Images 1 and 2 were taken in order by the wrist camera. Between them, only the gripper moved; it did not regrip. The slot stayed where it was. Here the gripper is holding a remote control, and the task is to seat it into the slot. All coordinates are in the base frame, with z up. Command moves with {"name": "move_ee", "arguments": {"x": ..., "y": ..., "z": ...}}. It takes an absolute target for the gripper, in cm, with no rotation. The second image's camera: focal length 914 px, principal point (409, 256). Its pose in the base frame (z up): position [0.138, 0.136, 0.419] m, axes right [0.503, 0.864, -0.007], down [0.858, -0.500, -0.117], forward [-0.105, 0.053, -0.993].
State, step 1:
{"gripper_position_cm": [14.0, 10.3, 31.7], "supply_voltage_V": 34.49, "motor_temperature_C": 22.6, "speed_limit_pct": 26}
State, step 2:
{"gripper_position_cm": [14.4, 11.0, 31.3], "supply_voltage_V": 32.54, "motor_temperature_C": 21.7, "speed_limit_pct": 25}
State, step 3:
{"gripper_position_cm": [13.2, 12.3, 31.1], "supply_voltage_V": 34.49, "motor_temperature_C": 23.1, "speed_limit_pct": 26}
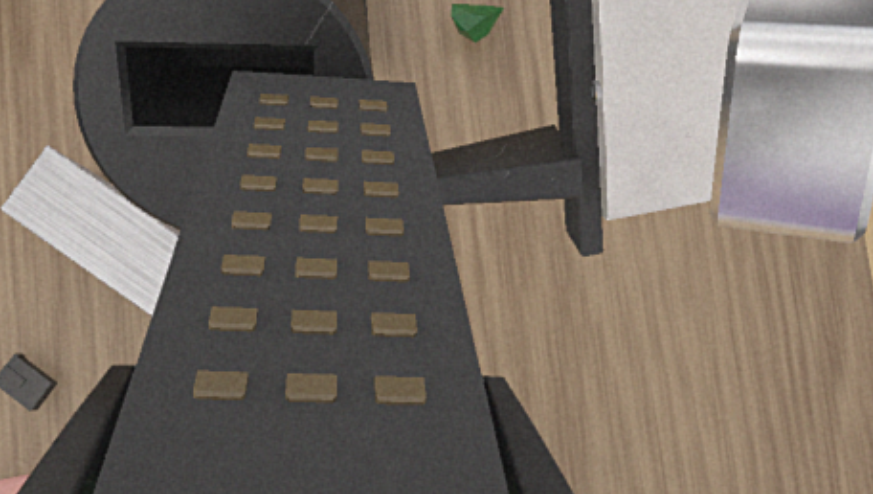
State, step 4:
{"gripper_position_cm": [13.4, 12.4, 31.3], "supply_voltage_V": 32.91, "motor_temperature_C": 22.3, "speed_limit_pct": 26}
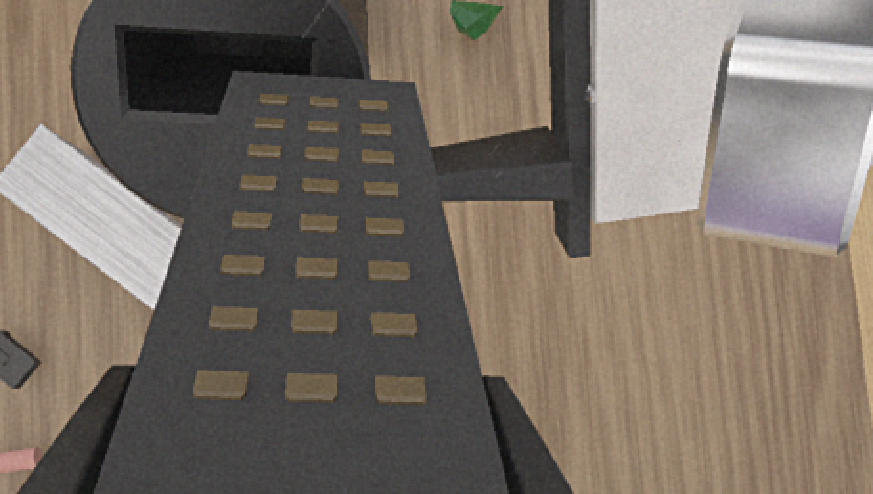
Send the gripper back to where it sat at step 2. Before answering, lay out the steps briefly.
Now at [13.4, 12.4, 31.3]
Move by [1.0, -1.4, 0.0]
x: 13.4 + 1.0 = 14.4
y: 12.4 - 1.4 = 11.0
z: 31.3 + 0.0 = 31.3
Final answer: {"name": "move_ee", "arguments": {"x": 14.4, "y": 11.0, "z": 31.3}}
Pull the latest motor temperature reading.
22.3 C
